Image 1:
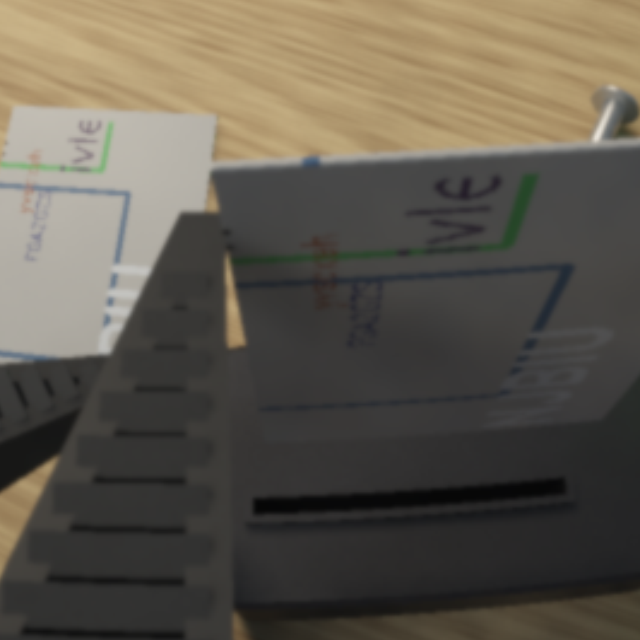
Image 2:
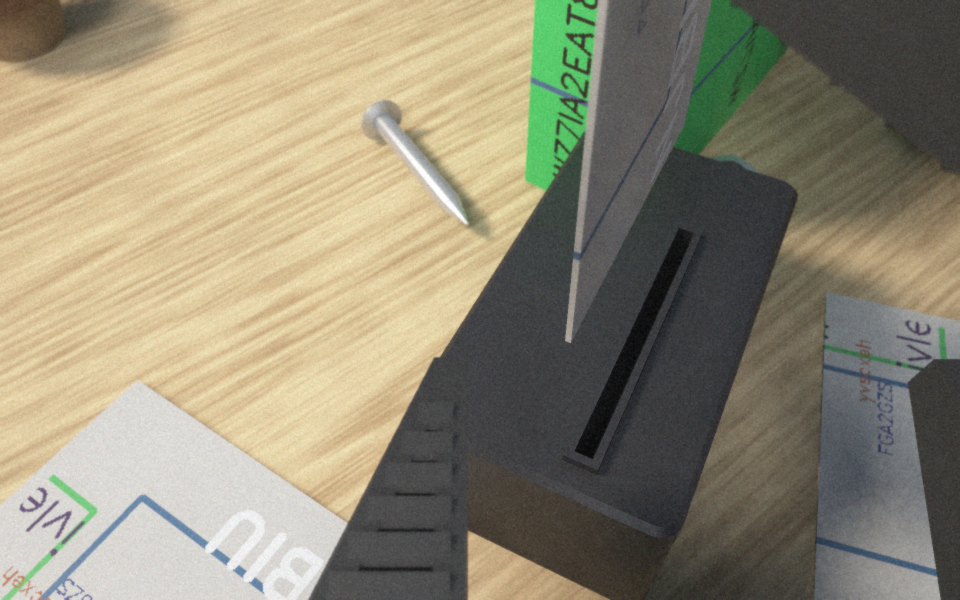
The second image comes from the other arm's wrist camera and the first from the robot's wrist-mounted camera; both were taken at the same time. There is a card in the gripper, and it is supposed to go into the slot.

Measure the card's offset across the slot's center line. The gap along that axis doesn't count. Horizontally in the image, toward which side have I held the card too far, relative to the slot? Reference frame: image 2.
The left.
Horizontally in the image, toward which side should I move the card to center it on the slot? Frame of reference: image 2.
The right.
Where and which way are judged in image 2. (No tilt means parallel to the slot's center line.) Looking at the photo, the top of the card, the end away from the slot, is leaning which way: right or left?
left
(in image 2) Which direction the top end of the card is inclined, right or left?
It is inclined to the left.
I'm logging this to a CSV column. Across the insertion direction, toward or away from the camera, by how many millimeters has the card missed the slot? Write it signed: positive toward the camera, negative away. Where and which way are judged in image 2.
-3
